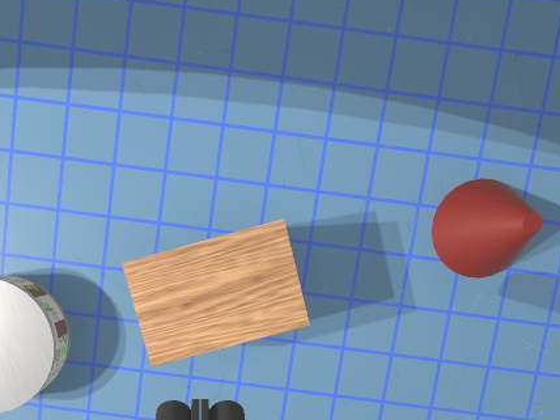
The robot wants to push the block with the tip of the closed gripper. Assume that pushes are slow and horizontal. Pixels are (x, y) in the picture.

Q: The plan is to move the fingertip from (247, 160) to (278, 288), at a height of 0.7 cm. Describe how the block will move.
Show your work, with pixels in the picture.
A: In the picture, it goes mostly down.
The center of mass is at (214, 290).
The push's line passes right of the center of mass.
Pushing down, right of the center of mass, turns it clockwise.
Answer: It slides, and turns clockwise by about 60° (seen from above).
